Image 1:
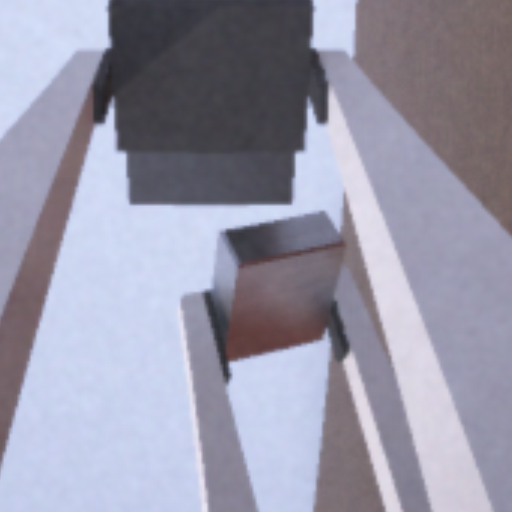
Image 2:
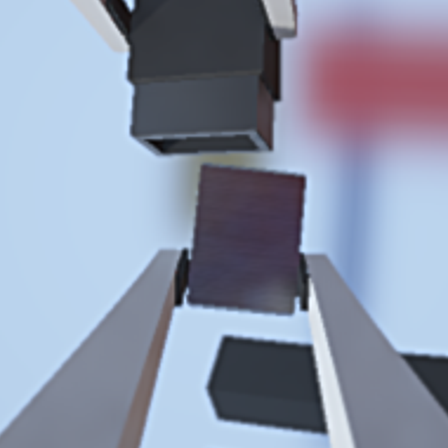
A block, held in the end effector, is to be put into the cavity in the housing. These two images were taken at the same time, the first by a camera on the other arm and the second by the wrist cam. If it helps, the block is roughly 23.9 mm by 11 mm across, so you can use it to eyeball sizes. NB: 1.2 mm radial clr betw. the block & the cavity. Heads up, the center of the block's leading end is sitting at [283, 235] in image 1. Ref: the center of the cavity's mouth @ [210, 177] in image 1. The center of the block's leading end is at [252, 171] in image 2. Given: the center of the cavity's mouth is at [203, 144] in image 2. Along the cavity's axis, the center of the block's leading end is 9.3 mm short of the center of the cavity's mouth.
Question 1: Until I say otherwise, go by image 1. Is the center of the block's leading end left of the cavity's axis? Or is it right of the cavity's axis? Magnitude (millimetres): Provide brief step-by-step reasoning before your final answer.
Leading end at [283, 235], cavity at [210, 177]
Gap along the axis ≈ 9.3 mm
Pushed straight in, it lands at [285, 200]
Its miss has a component of 75.4 px right
Scale that way ≈ 5.01 px/mm
Offset = 75.4 / 5.01 = 15.0 mm
Answer: 15.0 mm right
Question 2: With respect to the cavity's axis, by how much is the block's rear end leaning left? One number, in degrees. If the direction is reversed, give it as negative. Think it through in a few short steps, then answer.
Leading end at [283, 235]
30 mm back along its center line: [265, 330]
If it were straight, that would be at [276, 334]
The difference has a component of 10.8 px left
At about 4.48 px/mm, that's 10.8 / 4.48 = 2.4 mm
Its rear end leans asin(2.4 / 30) = 5° that way, so its leading end points right
Answer: 5
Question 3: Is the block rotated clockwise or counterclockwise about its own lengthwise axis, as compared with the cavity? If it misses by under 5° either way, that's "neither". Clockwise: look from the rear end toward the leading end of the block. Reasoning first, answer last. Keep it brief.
Across its leading end, its midline runs from [231, 246] to [332, 225]
Matched to the cavity, that would run from [228, 233] to [337, 237]
So it's rolled about 19° clockwise
Answer: clockwise
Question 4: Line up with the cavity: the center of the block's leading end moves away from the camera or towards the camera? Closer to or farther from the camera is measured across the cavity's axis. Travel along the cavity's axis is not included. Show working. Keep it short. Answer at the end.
Image 1: leading end at [283, 235], cavity at [210, 177]
Image 2: leading end at [252, 171], cavity at [203, 144]
Let g be the gap along the axis, d the offset away from image 1's camera, and s the offset to the right in image 1
s ≈ 15.0 mm
In image 1 it looks 12.0 mm out along the axis: 0.79 g - 0.62 d + 0.03 s = 12.0
In image 2 it looks 5.6 mm out along the axis: 0.96 g + 0.26 d - 0.1 s = 5.6
Solving: g = 9.2 mm, d = -6.8 mm
Answer: away
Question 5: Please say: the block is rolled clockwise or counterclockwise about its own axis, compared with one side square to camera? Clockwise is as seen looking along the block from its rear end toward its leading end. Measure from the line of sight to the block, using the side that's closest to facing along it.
clockwise
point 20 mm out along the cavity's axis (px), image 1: [210, 249]
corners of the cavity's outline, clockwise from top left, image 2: [143, 139], [248, 134], [260, 150], [162, 154]
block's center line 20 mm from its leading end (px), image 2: [243, 258]
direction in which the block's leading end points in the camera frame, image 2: [0.10, -0.98, 0.16]
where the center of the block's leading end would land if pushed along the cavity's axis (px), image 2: [253, 132]
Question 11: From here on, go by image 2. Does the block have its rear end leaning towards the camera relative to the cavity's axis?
no
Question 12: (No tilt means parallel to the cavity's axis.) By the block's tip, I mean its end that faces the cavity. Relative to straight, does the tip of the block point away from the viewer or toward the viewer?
toward
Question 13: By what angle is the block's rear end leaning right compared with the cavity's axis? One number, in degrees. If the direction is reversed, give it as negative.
-4
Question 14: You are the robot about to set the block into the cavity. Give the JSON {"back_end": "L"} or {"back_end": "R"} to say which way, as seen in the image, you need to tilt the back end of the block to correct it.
{"back_end": "R"}
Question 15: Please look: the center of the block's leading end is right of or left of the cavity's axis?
right
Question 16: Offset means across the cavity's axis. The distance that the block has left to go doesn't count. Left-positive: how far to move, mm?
12.0 mm
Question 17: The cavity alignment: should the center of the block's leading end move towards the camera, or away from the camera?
away
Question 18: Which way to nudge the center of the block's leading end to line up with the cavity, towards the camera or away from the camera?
away
